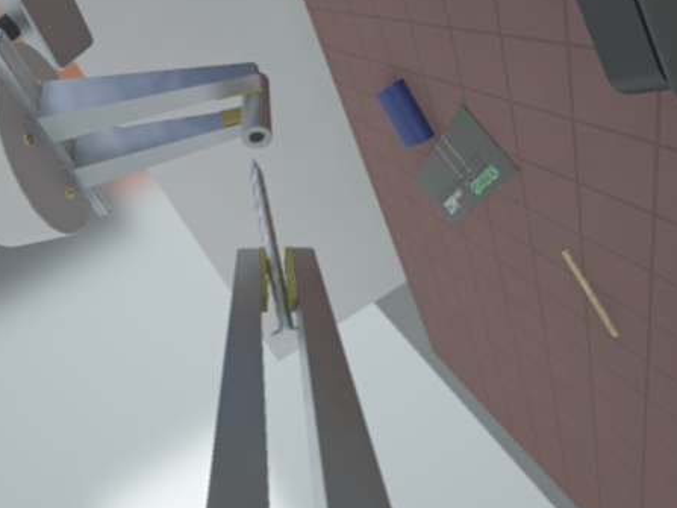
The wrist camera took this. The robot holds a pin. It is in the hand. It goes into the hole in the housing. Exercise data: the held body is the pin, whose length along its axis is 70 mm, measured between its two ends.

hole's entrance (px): (257, 138)
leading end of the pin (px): (253, 159)
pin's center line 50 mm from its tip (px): (276, 277)
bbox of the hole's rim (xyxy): [249, 132, 264, 143]
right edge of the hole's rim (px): (264, 137)
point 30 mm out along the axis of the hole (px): (258, 197)
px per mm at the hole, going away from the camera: 1.8
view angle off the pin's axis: 50 degrees
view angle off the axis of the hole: 46 degrees
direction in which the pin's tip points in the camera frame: [-0.15, -0.81, 0.57]
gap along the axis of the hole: 14.1 mm
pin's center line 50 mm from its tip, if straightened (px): (256, 278)
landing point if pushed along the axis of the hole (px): (252, 132)
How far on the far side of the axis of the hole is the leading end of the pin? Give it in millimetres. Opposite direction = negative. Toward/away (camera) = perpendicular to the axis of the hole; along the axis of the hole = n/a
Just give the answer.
-3.2
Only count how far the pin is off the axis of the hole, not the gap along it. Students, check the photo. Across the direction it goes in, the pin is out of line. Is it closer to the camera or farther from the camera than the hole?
Closer
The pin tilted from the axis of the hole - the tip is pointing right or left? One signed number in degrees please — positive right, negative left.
-7
